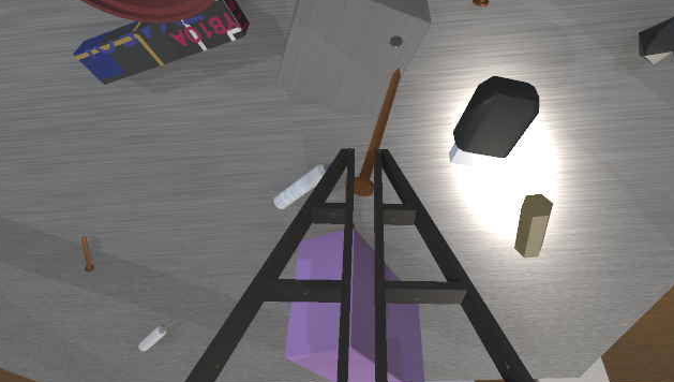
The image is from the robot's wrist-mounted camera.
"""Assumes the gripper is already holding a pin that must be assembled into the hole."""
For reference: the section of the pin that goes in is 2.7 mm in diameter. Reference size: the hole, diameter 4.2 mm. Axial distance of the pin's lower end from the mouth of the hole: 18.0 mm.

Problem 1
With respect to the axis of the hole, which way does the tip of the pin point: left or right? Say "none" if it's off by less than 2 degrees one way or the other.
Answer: right
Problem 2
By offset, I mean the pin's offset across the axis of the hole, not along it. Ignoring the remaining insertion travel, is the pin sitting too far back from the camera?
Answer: No.
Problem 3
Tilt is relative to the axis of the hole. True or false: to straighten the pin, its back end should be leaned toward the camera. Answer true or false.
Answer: false
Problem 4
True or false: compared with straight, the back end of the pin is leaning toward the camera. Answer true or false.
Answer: true
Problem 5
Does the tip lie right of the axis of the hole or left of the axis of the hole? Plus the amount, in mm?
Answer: 0 mm
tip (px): [398, 68]
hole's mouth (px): [396, 41]
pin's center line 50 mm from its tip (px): [361, 187]
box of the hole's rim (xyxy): [390, 36, 402, 47]
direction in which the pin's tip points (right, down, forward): [0.22, -0.71, 0.67]
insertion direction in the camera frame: [0.00, -0.75, 0.66]
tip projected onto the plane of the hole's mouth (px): [396, 37]
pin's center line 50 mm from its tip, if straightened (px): [408, 195]
